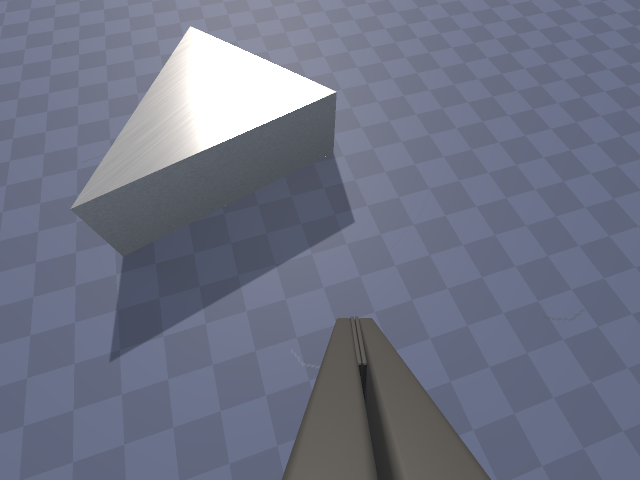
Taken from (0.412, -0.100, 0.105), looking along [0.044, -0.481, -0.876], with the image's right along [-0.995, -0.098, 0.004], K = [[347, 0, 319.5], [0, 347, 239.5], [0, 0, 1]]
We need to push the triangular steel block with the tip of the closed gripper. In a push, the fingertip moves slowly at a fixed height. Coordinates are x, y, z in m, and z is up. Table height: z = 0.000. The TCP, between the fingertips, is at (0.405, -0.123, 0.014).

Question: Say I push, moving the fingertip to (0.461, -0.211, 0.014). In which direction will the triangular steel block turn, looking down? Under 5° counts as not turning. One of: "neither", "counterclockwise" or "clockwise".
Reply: counterclockwise

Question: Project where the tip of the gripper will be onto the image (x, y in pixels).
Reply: (221, 93)

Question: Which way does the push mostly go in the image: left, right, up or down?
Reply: up

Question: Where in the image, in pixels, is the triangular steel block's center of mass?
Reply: (218, 131)

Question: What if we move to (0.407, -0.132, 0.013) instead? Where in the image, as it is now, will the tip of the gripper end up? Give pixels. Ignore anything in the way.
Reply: (347, 299)

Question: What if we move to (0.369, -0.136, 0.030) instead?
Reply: (516, 274)

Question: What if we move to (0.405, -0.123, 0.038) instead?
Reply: (364, 302)

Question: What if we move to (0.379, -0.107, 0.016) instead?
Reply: (463, 408)

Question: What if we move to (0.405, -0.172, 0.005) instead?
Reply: (358, 200)

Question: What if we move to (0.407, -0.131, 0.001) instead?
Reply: (343, 315)
